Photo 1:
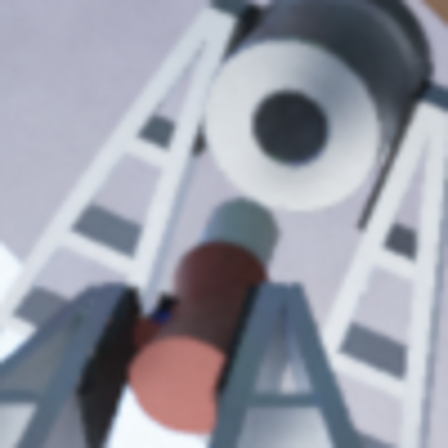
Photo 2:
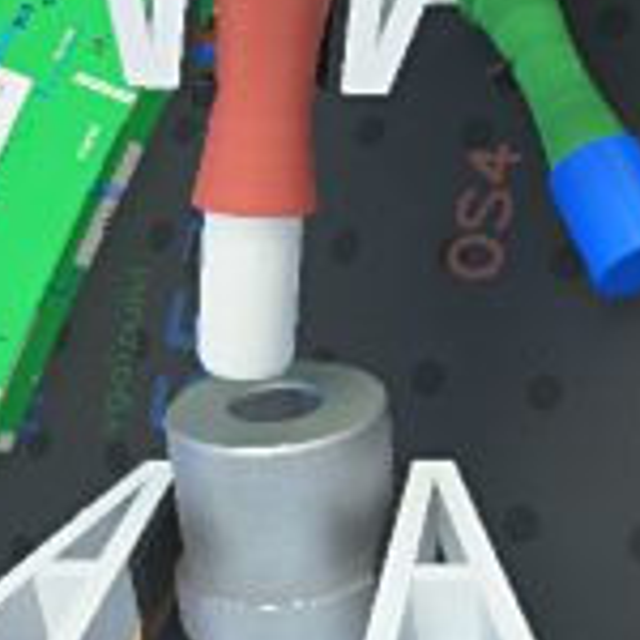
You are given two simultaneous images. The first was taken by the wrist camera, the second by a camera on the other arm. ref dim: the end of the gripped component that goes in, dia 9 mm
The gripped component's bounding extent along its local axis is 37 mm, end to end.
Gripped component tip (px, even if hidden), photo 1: (244, 226)
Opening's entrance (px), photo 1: (290, 128)
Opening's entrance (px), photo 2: (275, 401)
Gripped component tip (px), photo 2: (245, 365)
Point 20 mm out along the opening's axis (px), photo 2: (258, 212)
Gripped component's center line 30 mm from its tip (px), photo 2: (268, 42)
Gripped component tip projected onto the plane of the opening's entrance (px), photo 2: (253, 445)
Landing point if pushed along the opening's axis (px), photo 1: (264, 198)

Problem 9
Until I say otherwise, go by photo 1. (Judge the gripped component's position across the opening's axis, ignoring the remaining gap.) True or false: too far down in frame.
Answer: True

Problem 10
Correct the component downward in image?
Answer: No

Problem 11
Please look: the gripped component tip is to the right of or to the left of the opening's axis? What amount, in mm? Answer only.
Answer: Left, 4 mm

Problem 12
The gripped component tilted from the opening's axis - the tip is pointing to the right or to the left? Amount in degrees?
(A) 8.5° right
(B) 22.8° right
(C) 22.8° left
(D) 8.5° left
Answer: D

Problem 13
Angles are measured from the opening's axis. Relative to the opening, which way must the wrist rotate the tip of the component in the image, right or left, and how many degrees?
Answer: Right, 8.5 degrees

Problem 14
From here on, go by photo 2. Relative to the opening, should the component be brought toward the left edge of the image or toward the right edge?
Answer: It should be brought toward the right edge.

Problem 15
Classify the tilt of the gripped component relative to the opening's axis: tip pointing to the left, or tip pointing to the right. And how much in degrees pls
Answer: Left, 8.3°

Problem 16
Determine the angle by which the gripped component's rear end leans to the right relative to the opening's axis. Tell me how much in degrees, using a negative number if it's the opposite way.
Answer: 8.3

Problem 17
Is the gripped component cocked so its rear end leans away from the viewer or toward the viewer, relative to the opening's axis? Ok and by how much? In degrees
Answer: Away, 1.9°
